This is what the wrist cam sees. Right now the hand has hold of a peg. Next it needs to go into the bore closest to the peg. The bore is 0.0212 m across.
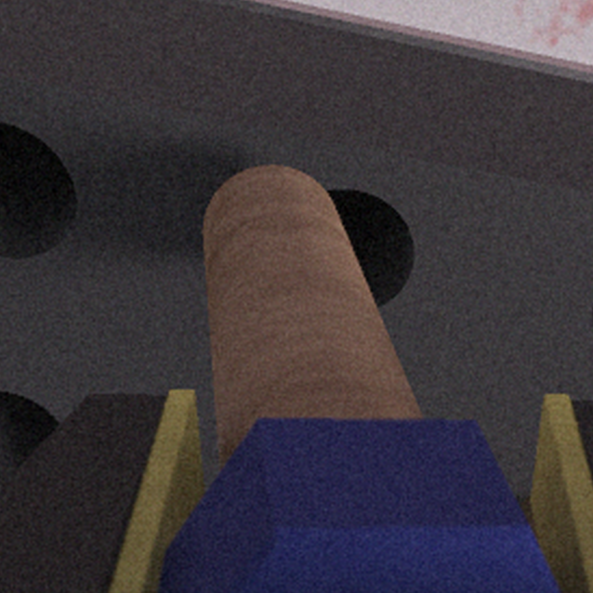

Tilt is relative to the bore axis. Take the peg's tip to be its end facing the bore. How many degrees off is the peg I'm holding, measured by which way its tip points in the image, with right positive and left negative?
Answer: -8°
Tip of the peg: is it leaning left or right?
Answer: Left.
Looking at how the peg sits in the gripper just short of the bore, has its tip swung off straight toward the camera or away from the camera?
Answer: Its tip has swung 9° away from the camera.
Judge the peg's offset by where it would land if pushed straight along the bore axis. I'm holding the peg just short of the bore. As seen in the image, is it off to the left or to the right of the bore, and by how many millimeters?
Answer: To the left, 10.6 mm
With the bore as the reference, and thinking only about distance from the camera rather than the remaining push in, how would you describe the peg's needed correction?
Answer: Further from the camera
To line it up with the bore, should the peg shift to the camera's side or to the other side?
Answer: the other side
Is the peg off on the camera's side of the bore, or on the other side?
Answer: the camera's side
